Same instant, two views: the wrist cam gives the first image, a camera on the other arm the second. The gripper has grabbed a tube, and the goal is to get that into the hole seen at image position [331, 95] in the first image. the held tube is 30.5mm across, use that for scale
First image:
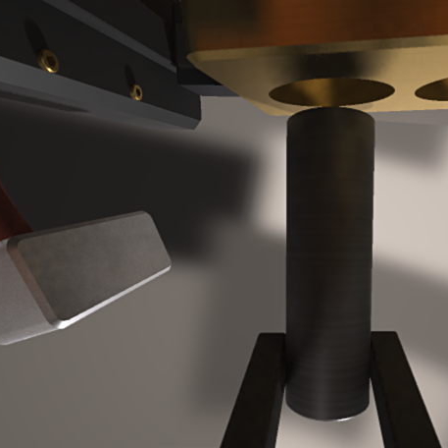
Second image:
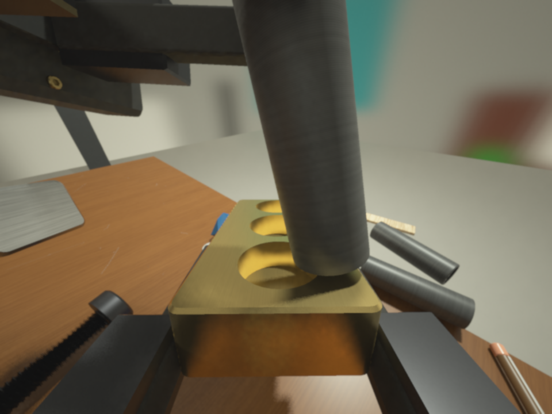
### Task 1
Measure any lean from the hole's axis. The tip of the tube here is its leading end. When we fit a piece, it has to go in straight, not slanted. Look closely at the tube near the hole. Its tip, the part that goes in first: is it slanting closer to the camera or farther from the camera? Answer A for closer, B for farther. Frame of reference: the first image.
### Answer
B
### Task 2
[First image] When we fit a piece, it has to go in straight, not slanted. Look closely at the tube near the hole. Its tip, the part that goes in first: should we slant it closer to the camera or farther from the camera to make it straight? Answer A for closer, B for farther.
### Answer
A
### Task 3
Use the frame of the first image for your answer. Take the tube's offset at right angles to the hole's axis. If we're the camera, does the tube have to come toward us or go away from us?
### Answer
toward us
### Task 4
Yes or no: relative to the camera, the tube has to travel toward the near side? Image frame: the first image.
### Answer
Yes
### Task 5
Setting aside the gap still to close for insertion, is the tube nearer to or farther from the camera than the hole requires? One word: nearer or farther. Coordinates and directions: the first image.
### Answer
farther
